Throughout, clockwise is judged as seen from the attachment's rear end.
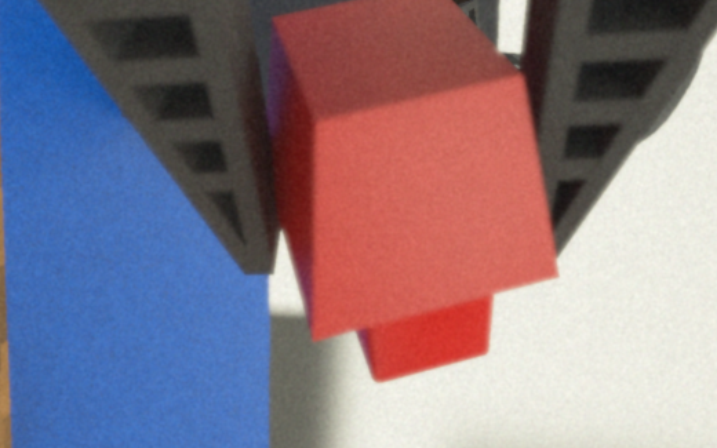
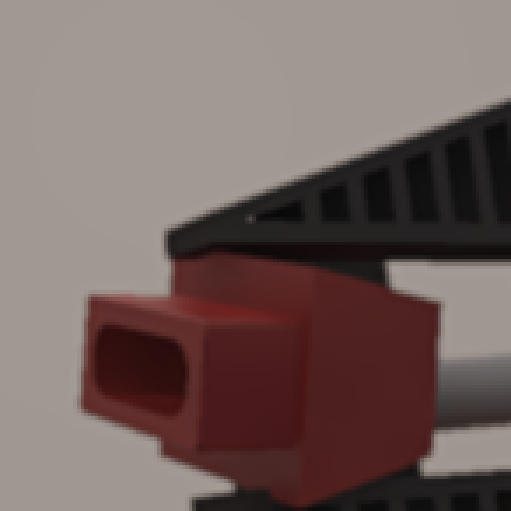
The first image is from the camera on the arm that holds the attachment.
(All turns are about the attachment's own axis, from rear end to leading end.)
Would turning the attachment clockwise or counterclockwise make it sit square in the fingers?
clockwise
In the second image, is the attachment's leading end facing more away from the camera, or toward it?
toward
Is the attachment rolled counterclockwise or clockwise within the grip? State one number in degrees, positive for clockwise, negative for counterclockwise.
-17
